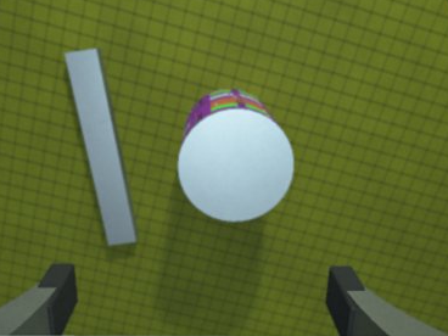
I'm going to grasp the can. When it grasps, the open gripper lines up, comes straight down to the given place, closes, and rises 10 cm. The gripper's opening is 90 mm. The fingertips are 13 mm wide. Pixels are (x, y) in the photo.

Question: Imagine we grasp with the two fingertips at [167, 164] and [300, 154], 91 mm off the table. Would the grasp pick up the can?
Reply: Yes
